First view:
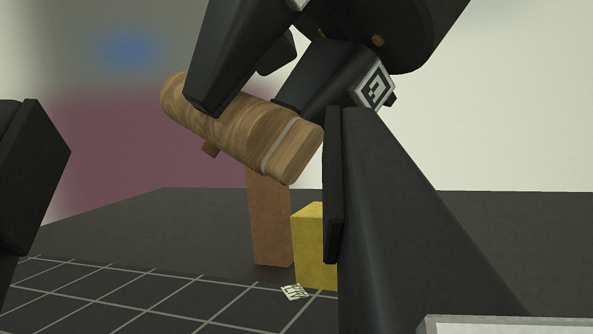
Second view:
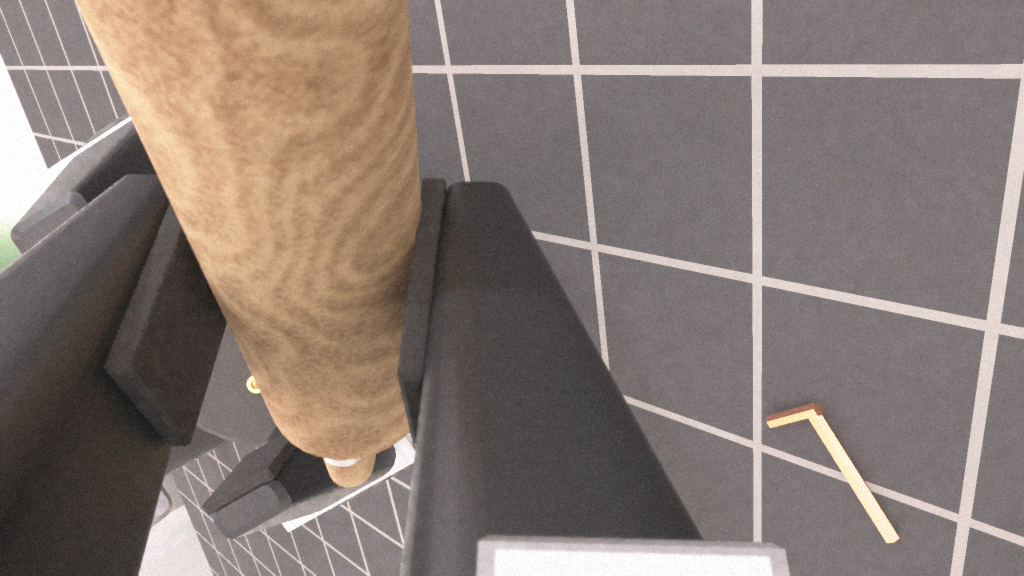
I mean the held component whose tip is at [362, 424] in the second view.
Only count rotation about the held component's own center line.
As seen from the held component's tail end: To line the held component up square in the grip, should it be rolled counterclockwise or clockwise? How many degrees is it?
Counterclockwise, 4 degrees
